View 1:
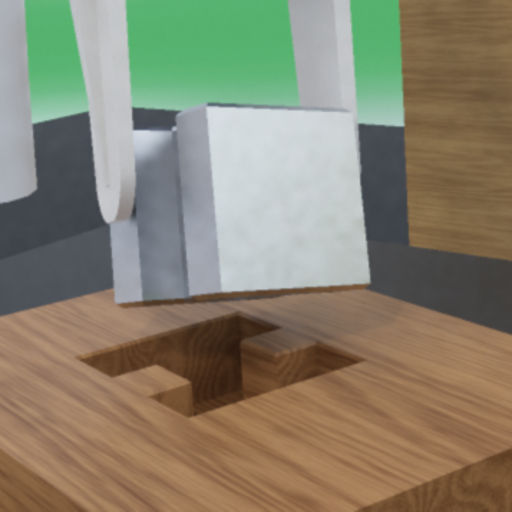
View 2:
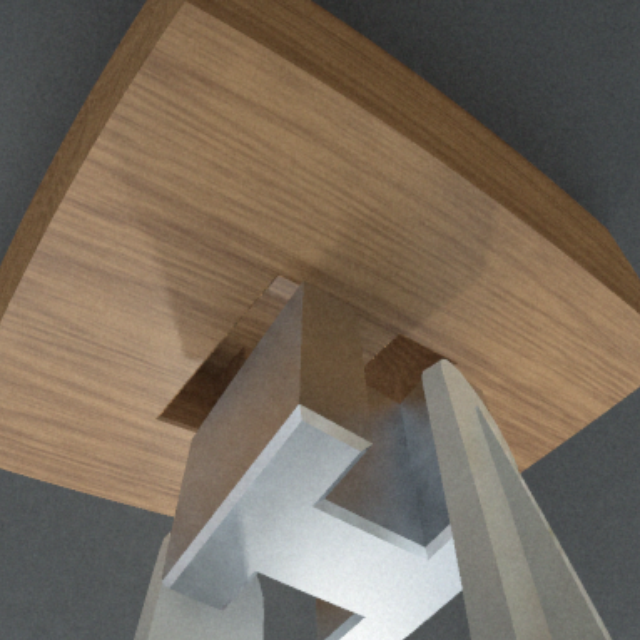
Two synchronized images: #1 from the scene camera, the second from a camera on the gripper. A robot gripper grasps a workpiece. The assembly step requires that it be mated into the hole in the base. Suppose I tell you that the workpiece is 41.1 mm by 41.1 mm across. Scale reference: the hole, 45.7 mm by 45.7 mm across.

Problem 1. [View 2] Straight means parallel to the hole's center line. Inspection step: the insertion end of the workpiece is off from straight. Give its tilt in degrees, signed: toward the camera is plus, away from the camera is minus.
-18°

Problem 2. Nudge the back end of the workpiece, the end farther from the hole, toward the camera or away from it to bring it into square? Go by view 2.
Away from it

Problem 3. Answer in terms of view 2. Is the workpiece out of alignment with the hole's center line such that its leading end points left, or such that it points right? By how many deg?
Right, 5°

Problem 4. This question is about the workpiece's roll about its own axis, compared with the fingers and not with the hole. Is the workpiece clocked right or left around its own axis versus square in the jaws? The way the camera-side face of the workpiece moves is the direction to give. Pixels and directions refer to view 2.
Left

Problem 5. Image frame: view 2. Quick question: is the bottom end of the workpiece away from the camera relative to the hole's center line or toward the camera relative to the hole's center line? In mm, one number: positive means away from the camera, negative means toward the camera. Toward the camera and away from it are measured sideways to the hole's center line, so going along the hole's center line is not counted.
-6.3

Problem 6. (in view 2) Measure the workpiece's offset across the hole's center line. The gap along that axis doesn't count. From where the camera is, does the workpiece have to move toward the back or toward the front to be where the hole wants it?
back

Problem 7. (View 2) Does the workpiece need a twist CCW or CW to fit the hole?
It needs a 3° twist CW.

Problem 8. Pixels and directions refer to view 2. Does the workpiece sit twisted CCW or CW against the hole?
It sits twisted 3° CCW.
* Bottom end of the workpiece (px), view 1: (241, 299)
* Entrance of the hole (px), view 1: (216, 358)
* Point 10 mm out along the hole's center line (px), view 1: (213, 315)
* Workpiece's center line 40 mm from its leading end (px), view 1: (226, 123)
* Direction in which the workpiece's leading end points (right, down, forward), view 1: [0.07, 0.98, -0.19]
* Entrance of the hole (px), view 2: (305, 391)
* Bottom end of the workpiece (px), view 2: (334, 411)
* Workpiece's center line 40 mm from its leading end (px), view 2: (341, 562)
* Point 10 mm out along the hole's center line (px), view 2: (311, 428)
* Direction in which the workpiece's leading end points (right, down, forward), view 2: [-0.03, -0.55, 0.83]
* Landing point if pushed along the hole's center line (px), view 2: (326, 367)
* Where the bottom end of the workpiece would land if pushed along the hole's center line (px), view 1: (244, 349)

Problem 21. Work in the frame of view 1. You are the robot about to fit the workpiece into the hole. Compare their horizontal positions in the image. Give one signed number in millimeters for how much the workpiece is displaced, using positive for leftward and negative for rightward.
-6.3 mm

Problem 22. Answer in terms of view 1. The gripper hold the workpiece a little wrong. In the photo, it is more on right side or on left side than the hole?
Right side

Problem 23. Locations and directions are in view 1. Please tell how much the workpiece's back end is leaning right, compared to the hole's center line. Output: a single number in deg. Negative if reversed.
-1
